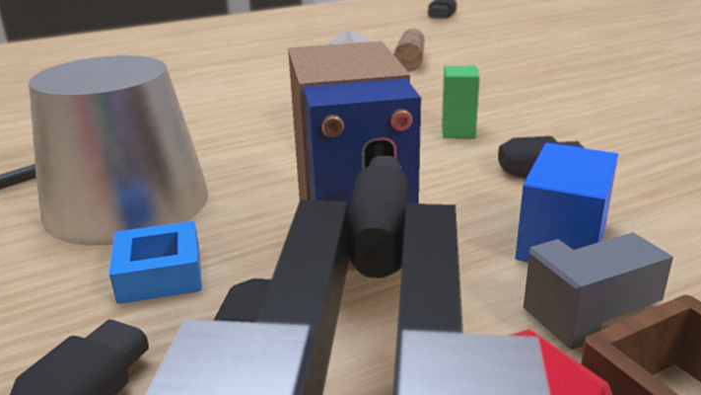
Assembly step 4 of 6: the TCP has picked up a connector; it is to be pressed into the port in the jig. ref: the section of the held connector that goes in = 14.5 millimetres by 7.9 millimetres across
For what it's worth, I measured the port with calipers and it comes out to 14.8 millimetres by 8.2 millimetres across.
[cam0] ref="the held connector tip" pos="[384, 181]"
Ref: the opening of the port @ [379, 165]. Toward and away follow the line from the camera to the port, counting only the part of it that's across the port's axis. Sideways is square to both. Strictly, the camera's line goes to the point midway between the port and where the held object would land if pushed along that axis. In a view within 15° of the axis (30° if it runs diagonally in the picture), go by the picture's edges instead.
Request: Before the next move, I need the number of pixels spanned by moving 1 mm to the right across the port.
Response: 3.7

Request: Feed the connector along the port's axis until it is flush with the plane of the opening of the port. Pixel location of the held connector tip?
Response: [376, 164]

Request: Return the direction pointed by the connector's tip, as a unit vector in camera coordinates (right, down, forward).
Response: [0.11, -0.49, 0.86]

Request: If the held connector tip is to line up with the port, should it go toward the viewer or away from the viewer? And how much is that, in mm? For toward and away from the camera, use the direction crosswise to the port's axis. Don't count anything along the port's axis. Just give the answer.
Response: away, 0.6 mm

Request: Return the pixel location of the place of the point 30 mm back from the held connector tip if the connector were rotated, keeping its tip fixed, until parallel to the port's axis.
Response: [414, 241]

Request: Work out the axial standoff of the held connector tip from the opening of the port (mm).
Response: 10.3 mm

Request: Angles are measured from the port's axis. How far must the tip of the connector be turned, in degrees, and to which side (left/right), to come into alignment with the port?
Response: 15.1 degrees, left

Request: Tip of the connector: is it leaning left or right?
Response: Right.

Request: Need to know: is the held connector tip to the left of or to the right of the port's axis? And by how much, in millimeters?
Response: left, 0.5 mm

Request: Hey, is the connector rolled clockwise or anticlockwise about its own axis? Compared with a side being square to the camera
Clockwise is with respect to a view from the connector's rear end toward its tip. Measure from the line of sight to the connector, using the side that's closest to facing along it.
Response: anticlockwise

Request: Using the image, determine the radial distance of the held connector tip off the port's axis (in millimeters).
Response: 0.8 mm

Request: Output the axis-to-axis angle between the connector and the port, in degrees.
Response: 15.9°
